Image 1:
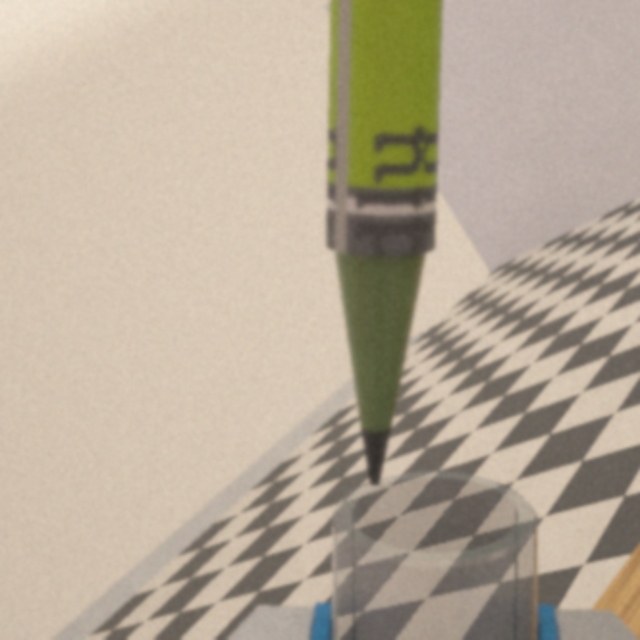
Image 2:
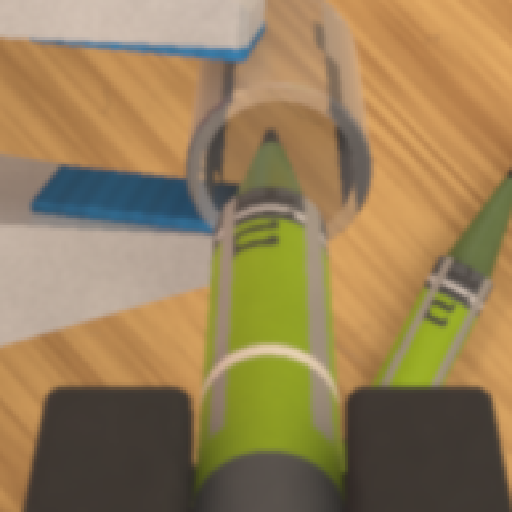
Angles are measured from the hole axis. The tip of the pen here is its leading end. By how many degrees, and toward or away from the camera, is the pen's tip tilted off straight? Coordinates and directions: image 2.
1.6 degrees, toward the camera.
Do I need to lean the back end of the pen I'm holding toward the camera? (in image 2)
Yes.
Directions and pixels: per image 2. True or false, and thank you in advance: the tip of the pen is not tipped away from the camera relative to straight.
True
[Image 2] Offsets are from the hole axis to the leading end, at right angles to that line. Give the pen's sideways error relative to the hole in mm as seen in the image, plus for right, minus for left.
-0.8 mm
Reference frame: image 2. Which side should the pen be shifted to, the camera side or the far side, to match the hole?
The far side, 5.7 mm.
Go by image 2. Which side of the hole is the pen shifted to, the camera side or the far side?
The camera side, 5.7 mm.
